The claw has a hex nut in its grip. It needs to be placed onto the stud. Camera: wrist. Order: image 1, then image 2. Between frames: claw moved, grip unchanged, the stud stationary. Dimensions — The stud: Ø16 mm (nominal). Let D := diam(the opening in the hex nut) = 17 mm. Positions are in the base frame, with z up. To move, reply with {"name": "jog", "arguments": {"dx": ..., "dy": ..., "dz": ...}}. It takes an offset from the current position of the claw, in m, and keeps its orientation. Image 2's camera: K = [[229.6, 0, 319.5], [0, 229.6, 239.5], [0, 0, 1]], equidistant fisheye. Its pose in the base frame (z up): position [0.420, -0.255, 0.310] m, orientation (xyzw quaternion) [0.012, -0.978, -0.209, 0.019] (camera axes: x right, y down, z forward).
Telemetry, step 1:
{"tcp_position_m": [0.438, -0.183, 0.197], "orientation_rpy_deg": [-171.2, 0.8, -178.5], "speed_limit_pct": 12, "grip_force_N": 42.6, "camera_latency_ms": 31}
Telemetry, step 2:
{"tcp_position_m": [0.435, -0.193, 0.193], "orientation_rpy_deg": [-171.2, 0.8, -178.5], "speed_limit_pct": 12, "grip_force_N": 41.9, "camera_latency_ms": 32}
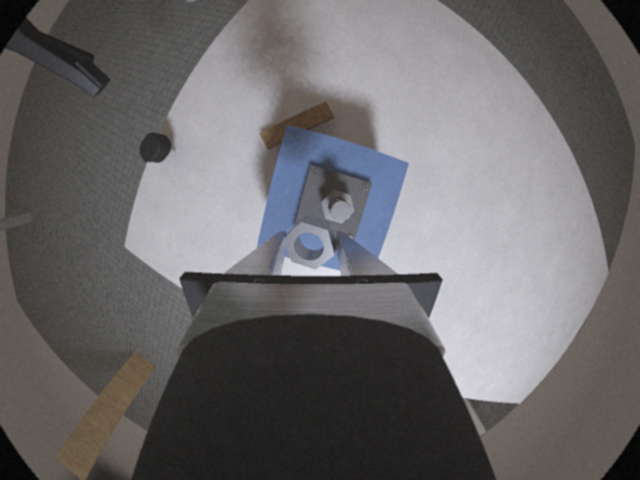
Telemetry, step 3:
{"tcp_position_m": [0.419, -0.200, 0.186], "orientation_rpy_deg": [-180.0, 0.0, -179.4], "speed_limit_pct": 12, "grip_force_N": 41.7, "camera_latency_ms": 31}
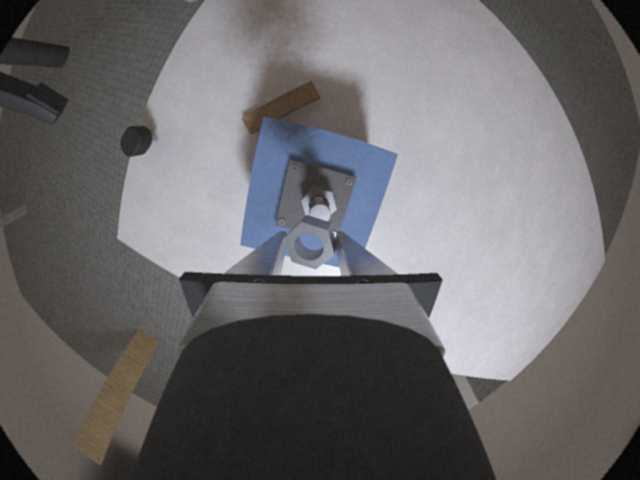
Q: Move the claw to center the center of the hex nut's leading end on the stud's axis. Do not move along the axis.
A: {"name": "jog", "arguments": {"dx": -0.005, "dy": -0.006, "dz": 0.000}}
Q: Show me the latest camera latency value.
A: 31 ms
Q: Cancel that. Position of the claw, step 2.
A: [0.435, -0.193, 0.193]
